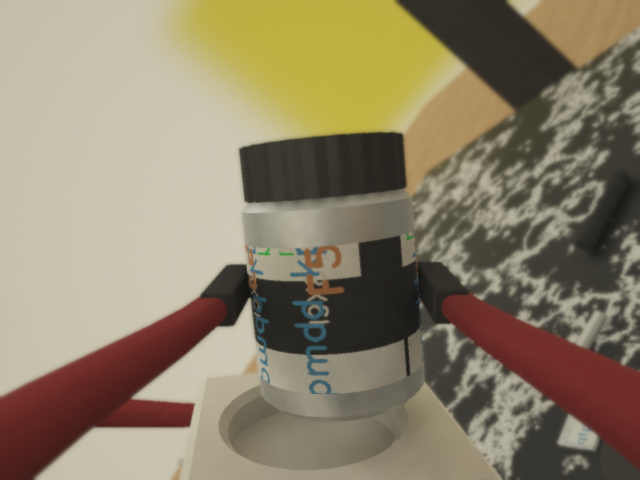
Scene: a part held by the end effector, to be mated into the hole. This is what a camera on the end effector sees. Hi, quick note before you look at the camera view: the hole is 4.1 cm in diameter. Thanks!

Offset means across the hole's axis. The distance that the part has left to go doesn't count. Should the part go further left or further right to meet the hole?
left
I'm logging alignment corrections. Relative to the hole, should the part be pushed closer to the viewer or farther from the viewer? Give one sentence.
It should be pushed closer to the viewer.
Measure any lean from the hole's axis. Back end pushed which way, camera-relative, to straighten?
Toward the camera.
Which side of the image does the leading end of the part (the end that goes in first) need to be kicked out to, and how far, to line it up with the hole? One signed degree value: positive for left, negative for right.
3°
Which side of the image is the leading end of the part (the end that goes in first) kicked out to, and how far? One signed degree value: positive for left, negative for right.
-3°
